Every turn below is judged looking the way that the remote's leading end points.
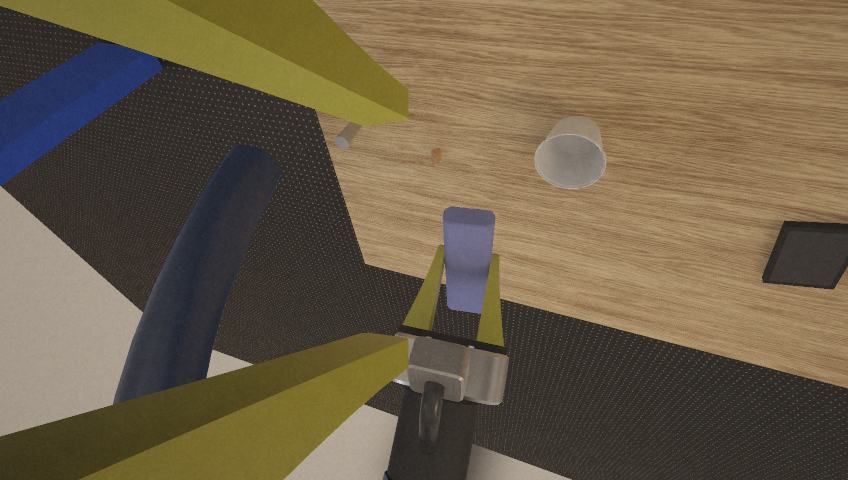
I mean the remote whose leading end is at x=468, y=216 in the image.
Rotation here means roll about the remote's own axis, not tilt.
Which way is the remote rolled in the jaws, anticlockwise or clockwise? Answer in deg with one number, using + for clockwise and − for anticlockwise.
+4
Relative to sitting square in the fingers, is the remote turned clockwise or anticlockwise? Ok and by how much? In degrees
4° clockwise
